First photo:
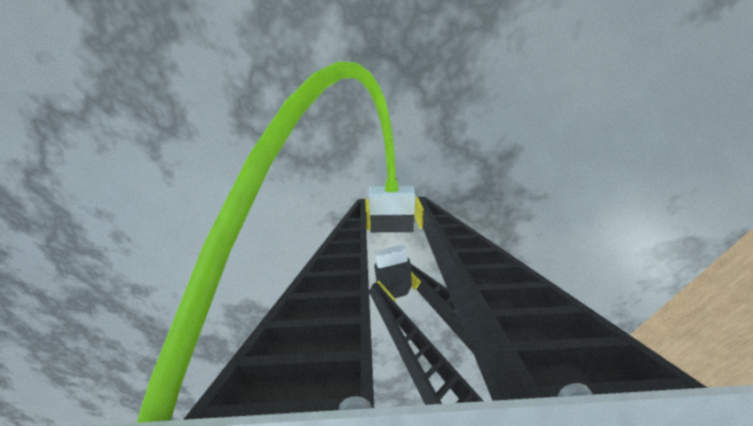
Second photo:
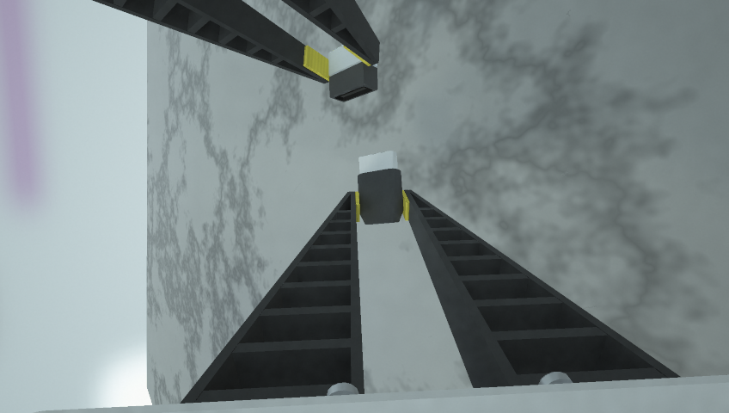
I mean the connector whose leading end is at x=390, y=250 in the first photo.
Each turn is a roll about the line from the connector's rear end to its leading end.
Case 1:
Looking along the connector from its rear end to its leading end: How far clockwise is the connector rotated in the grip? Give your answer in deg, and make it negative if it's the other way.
-29.4
